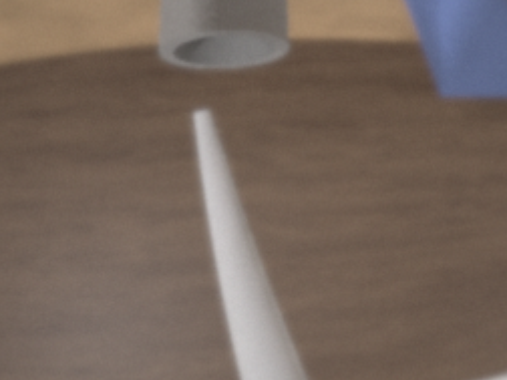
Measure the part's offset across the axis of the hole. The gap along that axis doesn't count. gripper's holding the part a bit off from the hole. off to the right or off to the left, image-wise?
to the left
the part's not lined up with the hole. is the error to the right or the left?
to the left
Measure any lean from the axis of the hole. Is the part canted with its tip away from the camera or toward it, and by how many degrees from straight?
Tip toward the camera, 2°
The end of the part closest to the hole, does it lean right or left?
It leans left.
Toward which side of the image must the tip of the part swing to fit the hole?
Right
